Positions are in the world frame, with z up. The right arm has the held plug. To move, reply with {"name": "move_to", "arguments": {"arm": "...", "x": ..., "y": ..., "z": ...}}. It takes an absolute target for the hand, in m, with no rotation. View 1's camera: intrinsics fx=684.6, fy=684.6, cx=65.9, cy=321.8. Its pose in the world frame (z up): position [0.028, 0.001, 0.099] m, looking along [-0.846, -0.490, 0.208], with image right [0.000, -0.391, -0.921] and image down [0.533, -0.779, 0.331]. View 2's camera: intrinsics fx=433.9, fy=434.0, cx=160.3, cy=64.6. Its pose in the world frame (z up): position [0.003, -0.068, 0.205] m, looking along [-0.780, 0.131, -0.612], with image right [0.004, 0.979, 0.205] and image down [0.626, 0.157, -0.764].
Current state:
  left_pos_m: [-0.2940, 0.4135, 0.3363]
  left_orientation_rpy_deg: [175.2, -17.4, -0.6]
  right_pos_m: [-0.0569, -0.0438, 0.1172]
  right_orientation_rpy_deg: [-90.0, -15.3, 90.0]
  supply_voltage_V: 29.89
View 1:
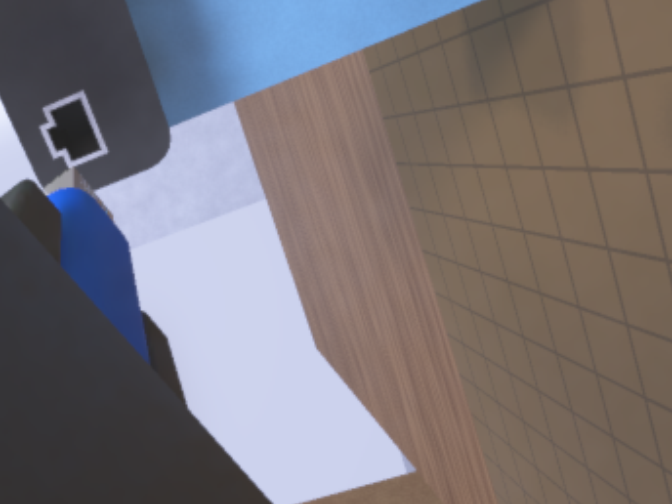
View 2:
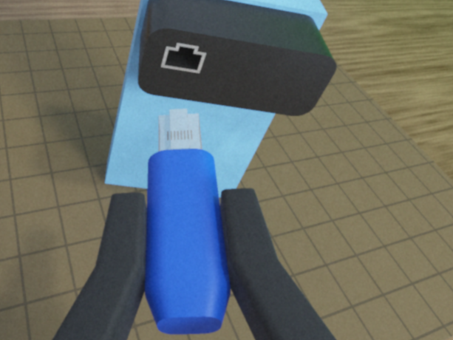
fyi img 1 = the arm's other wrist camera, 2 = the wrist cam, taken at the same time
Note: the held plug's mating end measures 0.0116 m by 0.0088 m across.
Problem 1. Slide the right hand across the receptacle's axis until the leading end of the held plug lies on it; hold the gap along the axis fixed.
{"name": "move_to", "arguments": {"arm": "right", "x": -0.0569, "y": -0.0408, "z": 0.1161}}

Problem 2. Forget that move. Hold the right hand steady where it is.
{"name": "move_to", "arguments": {"arm": "right", "x": -0.0569, "y": -0.0438, "z": 0.1172}}
